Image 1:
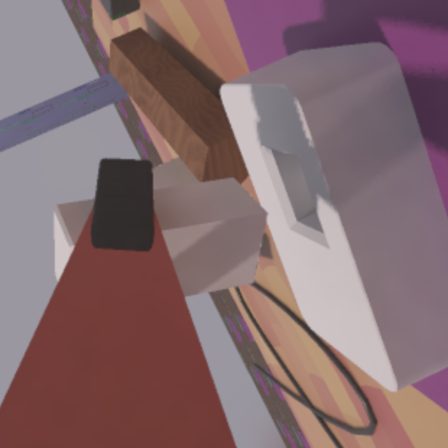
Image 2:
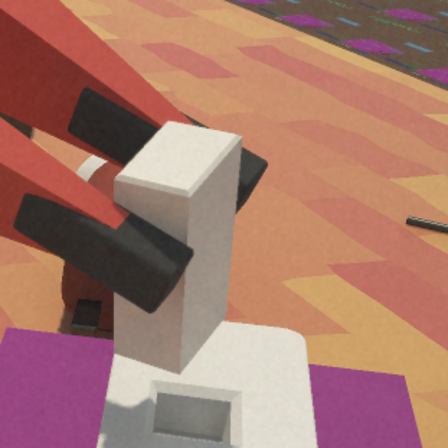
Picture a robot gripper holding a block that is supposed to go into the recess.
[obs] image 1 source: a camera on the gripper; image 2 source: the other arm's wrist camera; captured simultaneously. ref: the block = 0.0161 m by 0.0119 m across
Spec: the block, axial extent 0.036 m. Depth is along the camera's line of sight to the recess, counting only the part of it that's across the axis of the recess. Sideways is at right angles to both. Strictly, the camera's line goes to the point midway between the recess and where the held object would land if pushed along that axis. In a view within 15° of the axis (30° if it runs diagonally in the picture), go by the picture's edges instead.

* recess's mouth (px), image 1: (292, 194)
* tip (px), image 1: (246, 229)
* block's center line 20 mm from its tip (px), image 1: (146, 246)
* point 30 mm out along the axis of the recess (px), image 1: (157, 255)
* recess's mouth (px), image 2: (194, 411)
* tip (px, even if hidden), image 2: (169, 337)
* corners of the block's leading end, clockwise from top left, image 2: (162, 303), (220, 320), (177, 374), (119, 355)
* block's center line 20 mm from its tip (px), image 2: (174, 241)
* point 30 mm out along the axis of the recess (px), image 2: (230, 248)
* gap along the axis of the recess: 13.3 mm
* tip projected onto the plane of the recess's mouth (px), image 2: (156, 406)
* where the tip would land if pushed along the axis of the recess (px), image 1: (309, 200)
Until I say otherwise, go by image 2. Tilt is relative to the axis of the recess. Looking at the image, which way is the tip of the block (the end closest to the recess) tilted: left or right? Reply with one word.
right
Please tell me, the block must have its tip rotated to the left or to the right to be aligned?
To the left.
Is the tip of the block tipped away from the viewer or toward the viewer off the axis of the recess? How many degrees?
17° away
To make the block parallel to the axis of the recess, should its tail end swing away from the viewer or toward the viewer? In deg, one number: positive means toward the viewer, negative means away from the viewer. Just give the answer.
-17
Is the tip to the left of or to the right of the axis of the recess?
left
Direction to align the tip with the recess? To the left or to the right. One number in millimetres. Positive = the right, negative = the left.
6.4
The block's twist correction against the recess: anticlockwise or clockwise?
The twist correction is anticlockwise.
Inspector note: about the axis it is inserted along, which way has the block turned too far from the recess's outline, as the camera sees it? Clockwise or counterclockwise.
clockwise
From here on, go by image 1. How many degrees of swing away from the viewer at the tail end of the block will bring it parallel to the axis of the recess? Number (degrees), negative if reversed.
13
